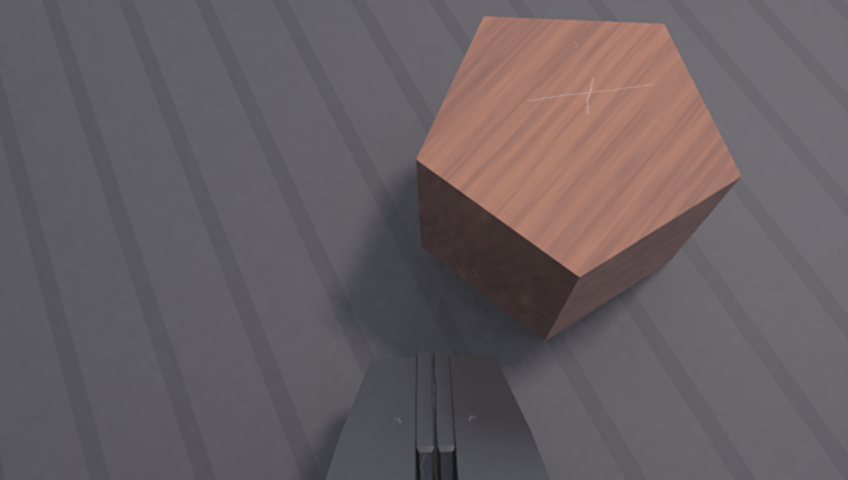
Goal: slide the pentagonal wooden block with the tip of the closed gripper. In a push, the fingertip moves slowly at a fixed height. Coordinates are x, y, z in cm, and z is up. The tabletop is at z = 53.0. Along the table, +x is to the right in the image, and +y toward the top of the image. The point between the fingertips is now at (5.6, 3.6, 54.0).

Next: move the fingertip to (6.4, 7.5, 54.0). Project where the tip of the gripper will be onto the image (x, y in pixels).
(472, 168)

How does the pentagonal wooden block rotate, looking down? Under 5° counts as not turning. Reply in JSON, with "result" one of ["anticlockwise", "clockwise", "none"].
{"result": "clockwise"}

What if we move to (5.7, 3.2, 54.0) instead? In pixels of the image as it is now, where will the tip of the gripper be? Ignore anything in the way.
(437, 414)
